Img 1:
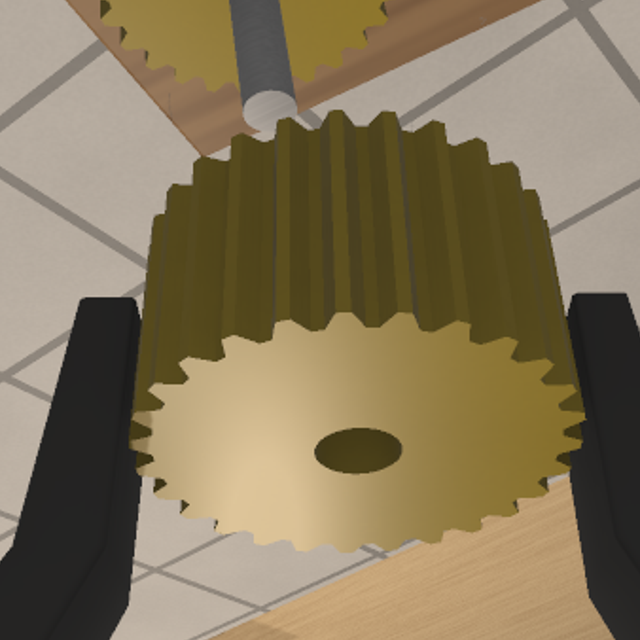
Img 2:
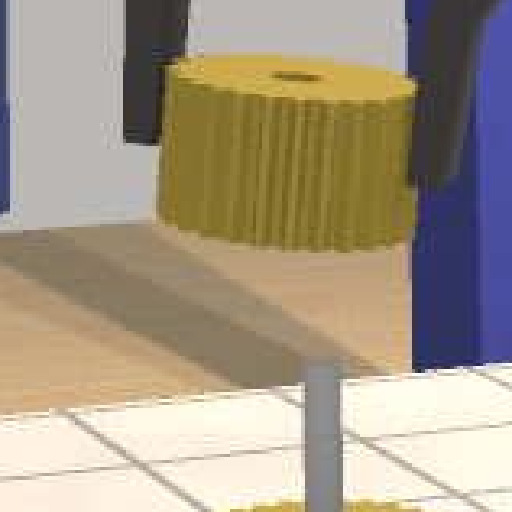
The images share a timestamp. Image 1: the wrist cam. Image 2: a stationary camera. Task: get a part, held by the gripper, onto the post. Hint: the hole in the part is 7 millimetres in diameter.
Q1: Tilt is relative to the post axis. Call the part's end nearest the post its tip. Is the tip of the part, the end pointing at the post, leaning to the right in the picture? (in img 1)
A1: Yes

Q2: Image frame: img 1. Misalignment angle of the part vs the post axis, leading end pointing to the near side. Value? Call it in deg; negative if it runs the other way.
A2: -1.3

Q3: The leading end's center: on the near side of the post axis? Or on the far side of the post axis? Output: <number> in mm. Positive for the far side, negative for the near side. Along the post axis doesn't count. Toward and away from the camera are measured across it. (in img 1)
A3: +2.2

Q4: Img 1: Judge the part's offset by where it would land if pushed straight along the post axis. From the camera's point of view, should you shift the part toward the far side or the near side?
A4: The near side

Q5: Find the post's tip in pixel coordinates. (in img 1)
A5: [270, 111]

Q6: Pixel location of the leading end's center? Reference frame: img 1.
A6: [350, 260]

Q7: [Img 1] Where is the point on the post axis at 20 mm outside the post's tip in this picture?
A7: [292, 265]

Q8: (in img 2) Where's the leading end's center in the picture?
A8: [284, 221]

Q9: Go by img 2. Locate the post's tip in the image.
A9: [321, 361]

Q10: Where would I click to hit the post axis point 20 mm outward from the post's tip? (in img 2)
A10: [318, 215]

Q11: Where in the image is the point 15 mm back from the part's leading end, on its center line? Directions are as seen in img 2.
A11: [293, 113]

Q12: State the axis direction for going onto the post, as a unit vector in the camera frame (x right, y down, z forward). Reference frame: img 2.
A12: [0.02, 1.00, -0.01]

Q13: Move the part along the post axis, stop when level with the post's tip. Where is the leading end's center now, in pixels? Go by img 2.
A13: [287, 357]

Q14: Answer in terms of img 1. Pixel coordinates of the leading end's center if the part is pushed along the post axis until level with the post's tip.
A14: [323, 119]
